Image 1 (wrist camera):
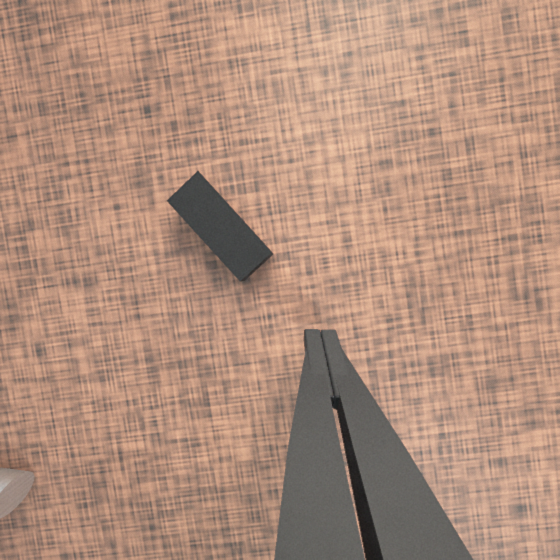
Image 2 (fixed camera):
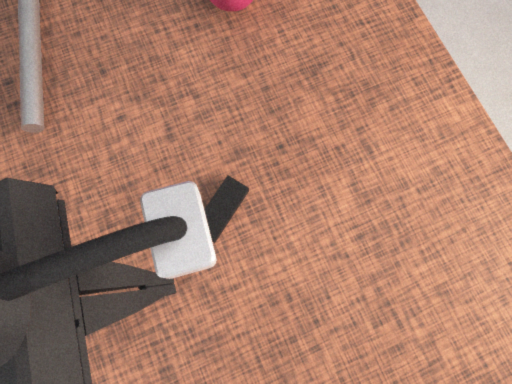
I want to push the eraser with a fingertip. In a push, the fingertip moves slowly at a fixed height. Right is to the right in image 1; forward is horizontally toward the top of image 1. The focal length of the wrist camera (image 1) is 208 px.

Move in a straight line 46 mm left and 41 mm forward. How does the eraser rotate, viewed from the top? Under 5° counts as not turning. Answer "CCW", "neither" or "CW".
CW

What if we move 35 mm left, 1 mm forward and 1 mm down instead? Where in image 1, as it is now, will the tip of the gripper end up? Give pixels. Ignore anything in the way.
(256, 331)
